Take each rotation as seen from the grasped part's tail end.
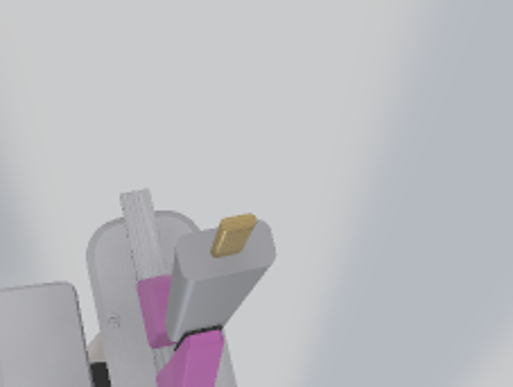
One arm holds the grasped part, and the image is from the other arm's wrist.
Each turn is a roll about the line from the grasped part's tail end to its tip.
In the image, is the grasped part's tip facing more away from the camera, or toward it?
toward

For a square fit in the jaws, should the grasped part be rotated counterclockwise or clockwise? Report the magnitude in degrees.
0 degrees
